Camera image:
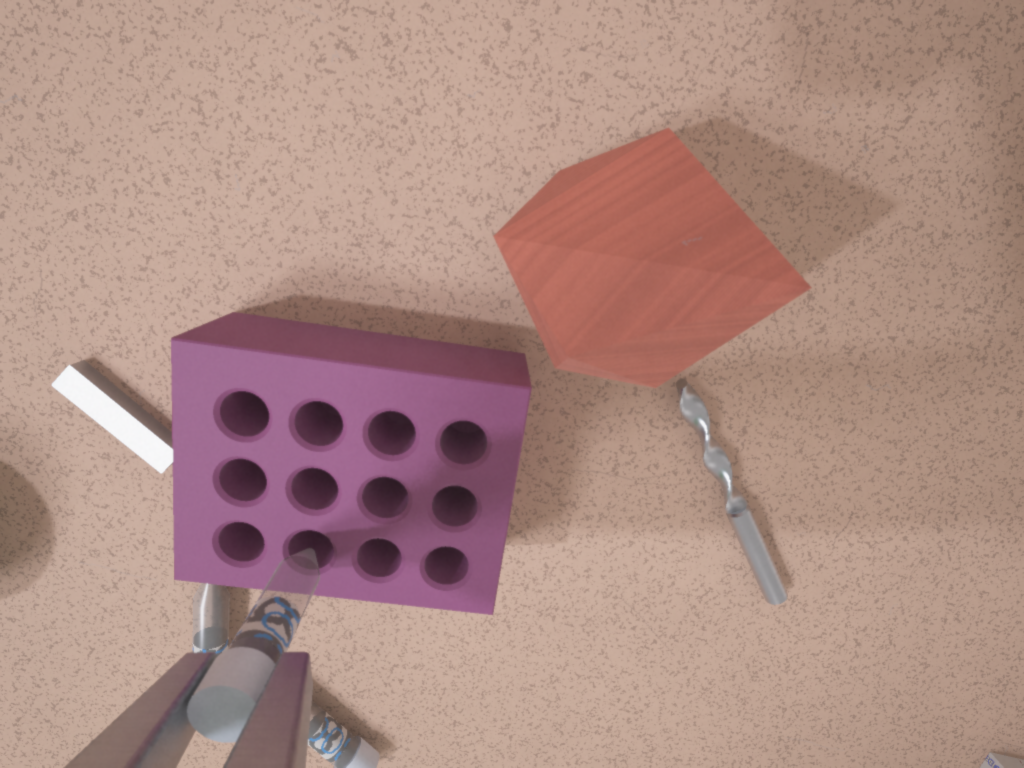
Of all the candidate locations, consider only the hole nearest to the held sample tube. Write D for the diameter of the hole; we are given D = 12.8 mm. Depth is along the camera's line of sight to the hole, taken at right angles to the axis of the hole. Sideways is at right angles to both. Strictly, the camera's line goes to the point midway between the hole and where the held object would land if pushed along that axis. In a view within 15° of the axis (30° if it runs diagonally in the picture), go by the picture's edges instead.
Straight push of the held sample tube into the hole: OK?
Yes. It's lined up and straight, so slide it straight in.

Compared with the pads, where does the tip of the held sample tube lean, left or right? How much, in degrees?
0°
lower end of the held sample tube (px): (309, 552)
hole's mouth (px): (309, 552)
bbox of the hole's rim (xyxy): [286, 532, 332, 572]
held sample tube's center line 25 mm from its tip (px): (279, 610)
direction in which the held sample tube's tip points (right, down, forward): [-0.03, -0.29, 0.96]
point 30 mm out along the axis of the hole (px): (271, 624)
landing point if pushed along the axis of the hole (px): (310, 552)
